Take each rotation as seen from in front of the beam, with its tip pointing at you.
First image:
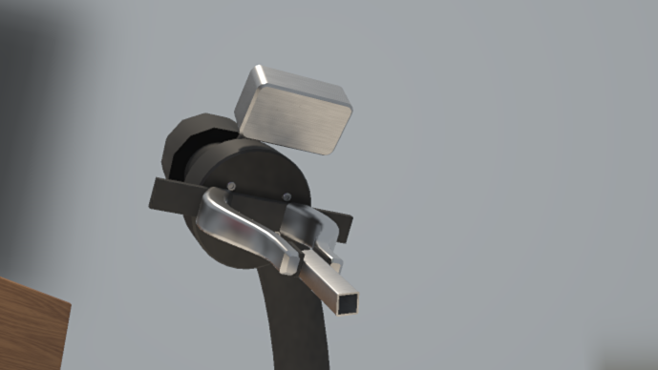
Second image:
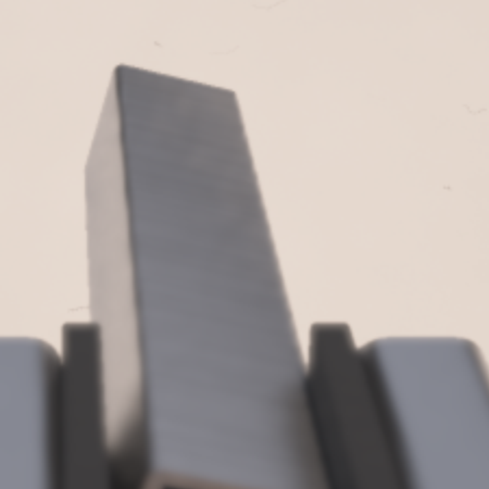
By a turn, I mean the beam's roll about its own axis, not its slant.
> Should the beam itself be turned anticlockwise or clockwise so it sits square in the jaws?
clockwise
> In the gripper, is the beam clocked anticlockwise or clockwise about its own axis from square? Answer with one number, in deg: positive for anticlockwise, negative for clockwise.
14.5
